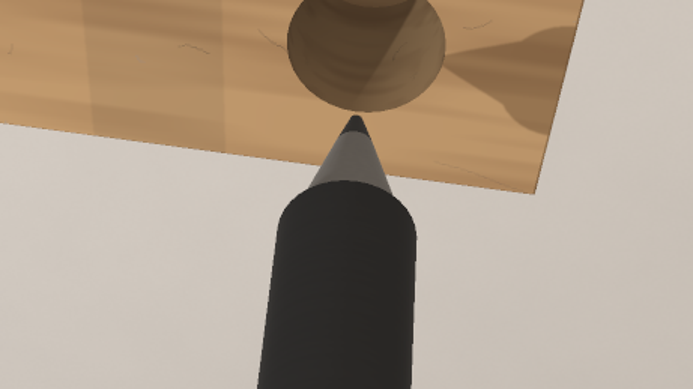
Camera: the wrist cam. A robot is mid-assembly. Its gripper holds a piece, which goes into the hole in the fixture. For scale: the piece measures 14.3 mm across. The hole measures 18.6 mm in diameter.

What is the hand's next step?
It's lined up and straight, so guide it straight in.
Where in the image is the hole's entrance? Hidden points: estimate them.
x=366, y=45
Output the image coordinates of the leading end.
x=356, y=120
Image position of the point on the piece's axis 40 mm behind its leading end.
x=336, y=361
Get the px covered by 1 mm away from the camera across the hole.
7.4
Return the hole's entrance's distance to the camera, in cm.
21.4 cm
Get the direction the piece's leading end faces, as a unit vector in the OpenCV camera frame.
[0.07, -0.70, 0.71]
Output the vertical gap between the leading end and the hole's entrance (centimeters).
1.53 cm
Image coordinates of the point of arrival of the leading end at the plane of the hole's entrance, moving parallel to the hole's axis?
x=362, y=45
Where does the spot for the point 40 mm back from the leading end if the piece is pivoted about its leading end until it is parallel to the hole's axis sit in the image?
x=336, y=362
